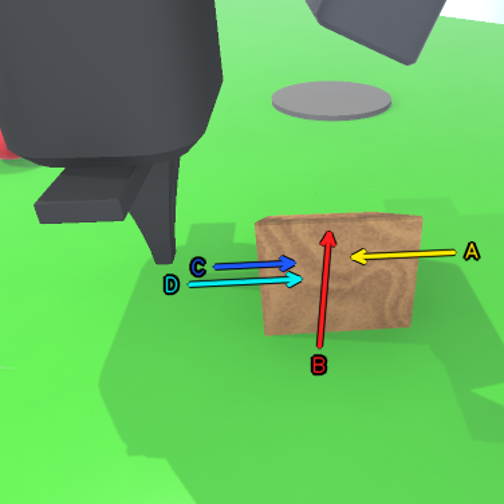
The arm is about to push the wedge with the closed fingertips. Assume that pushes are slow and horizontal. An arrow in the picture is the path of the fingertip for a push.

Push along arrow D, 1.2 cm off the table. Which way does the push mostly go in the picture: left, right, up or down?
right

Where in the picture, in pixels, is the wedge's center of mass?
(331, 251)

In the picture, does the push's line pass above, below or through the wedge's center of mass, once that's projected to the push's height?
Below it

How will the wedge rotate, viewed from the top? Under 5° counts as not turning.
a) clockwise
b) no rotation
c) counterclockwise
c
